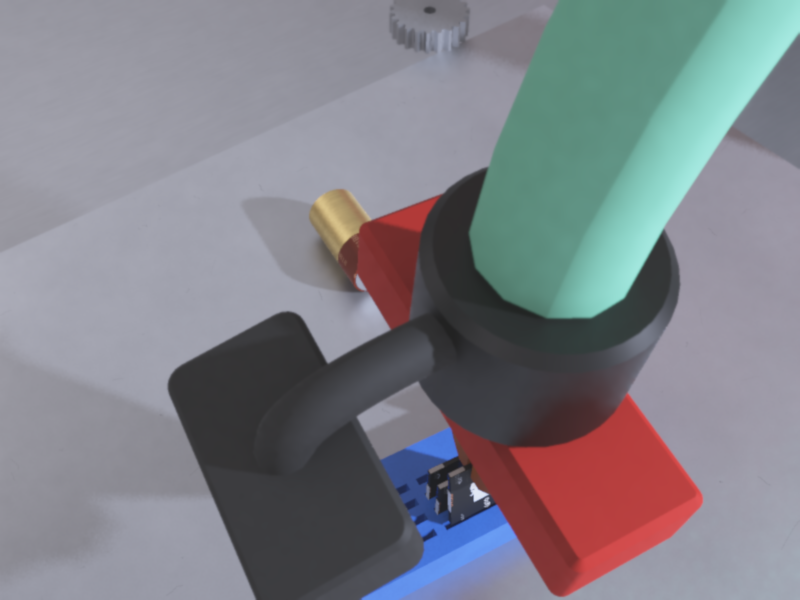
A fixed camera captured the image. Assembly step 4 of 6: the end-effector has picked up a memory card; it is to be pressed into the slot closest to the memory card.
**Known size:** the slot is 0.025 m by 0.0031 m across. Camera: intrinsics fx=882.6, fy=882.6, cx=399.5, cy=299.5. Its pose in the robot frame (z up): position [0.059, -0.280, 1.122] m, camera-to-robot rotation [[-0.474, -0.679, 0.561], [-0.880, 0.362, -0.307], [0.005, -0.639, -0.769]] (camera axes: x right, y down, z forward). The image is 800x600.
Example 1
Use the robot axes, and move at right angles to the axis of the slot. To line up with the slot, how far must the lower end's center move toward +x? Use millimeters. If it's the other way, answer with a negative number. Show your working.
Move to the right ≈ -1.3 mm, along [-0.64, -0.77, 0.00]
Move further from the camera ≈ -0.8 mm, along [0.77, -0.64, 0.00]
x: -1.3 × -0.64 + -0.8 × 0.77 = 0.2 mm
Final answer: +0.2

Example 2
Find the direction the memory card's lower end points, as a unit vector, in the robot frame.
[-0.10, -0.01, -0.99]

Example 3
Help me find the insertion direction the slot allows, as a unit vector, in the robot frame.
[0.00, 0.00, -1.00]

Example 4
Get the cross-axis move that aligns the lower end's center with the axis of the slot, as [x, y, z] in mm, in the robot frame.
[0.2, 1.5, 0.0]

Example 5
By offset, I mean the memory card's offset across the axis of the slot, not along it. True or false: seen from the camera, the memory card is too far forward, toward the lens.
False

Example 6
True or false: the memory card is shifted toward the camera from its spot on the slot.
False

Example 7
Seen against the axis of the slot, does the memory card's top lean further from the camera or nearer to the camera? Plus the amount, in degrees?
4° further

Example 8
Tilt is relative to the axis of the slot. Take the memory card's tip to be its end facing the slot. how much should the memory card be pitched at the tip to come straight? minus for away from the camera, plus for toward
-4°
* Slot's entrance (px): (473, 512)
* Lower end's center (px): (476, 509)
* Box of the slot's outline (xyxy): [442, 495, 502, 530]
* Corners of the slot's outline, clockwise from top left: (442, 523), (498, 495), (502, 501), (446, 530)
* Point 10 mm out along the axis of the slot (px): (474, 500)
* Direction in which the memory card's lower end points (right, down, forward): [0.05, 0.70, 0.71]
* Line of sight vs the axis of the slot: 27°
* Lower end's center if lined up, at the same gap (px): (473, 510)
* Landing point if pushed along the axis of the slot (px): (476, 511)
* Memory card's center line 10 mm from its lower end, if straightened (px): (478, 497)
